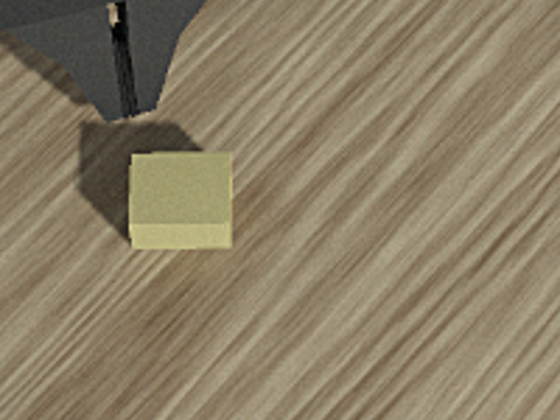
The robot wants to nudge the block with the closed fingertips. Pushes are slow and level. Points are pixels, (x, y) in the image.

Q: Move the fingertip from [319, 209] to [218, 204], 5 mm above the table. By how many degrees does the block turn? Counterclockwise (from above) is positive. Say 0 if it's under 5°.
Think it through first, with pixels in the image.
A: In the image, it goes mostly left.
The center of mass is at [181, 200].
The push's line passes through the center of mass.
Pushing left, through the center of mass, slides it with almost no turn.
Answer: 0
